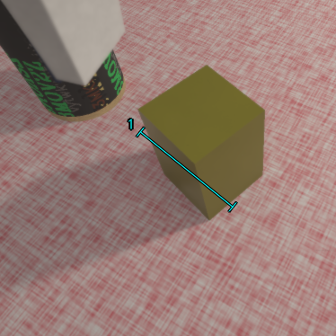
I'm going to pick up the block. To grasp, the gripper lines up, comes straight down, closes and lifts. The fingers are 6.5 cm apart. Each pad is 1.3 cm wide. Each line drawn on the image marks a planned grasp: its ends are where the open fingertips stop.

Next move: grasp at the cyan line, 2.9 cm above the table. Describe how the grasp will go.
It's held firmly, and lifts cleanly.
